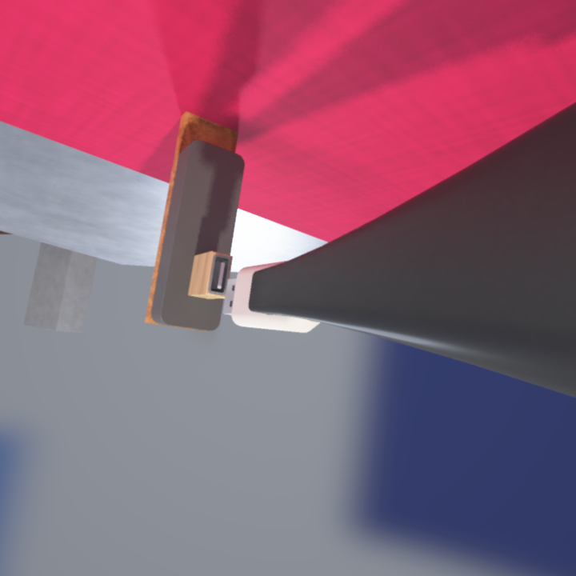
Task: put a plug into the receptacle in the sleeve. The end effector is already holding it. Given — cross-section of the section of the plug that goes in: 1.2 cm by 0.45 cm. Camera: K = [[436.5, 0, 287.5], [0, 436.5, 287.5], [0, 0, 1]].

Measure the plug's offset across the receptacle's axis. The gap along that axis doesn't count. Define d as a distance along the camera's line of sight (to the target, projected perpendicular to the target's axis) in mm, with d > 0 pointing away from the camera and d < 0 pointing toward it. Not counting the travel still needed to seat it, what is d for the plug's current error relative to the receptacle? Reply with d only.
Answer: -1.1
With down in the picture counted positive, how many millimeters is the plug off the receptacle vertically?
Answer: 8.2 mm
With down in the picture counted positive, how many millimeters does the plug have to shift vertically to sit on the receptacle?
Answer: -8.2 mm
